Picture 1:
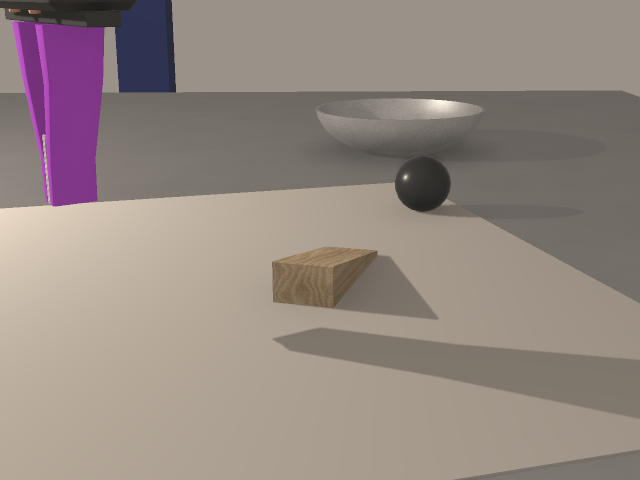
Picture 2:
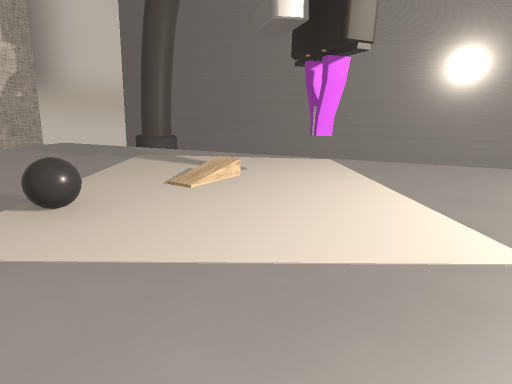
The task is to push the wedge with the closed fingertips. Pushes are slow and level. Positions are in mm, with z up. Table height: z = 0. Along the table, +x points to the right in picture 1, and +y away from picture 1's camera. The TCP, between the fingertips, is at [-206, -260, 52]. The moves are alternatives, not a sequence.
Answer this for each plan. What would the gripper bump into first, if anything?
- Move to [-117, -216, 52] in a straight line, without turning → Nothing
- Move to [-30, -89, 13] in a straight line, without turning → The ball
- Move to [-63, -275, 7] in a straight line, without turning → The wedge
